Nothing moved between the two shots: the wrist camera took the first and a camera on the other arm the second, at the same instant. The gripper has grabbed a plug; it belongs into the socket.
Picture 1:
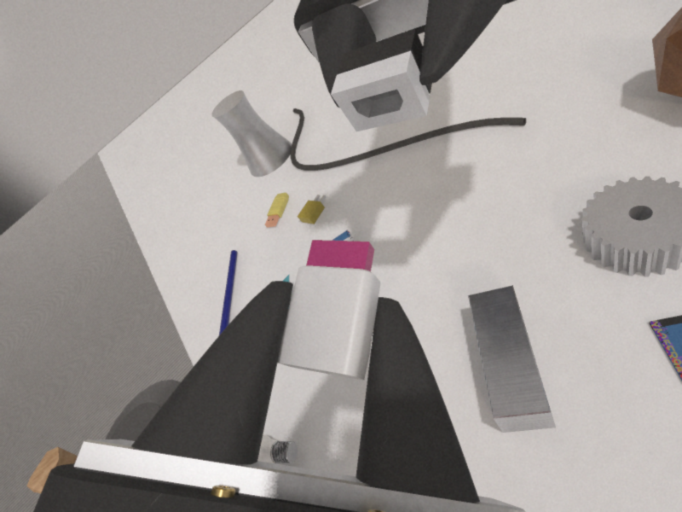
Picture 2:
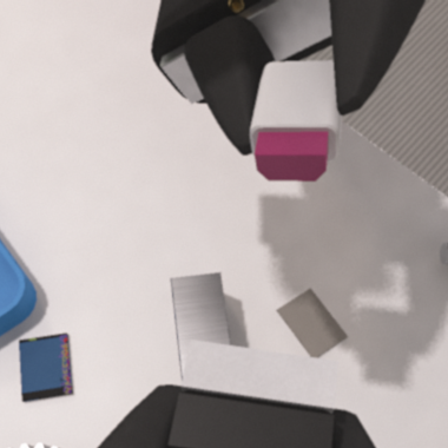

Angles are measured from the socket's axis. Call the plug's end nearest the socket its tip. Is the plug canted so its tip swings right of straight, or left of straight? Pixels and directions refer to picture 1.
Left

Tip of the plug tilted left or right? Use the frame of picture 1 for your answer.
Left

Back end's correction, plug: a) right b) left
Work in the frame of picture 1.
b

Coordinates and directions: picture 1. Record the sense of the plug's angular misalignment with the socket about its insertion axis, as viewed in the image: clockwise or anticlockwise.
clockwise

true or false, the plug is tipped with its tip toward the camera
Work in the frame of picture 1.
true

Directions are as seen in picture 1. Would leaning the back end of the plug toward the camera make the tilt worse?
No
